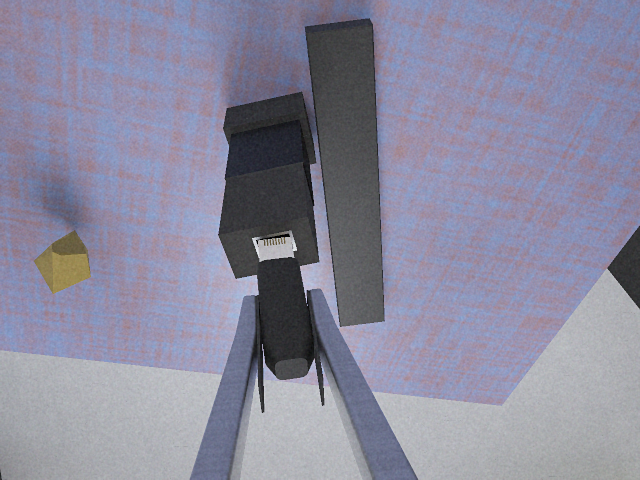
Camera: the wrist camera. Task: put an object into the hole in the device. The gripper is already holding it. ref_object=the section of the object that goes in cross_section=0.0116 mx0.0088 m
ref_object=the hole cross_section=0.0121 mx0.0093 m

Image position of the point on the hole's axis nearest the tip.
(274, 245)
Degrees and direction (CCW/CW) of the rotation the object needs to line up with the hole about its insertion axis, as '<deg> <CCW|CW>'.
10 CCW
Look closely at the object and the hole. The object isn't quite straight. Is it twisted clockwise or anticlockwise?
clockwise
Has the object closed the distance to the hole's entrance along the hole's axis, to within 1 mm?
Yes
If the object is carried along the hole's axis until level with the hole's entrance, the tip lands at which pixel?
(274, 244)
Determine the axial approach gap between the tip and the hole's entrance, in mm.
0.6 mm
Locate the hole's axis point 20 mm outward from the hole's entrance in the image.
(274, 281)
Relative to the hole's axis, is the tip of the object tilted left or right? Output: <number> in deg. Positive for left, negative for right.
5
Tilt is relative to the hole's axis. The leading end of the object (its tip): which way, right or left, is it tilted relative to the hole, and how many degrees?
Left, 5°
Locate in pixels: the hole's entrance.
(274, 244)
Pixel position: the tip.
(274, 245)
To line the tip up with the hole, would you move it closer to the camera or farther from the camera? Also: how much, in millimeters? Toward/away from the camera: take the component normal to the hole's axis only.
0.0 mm
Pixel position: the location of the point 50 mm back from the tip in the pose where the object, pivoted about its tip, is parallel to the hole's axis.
(275, 354)
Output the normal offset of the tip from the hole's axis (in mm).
0.0 mm
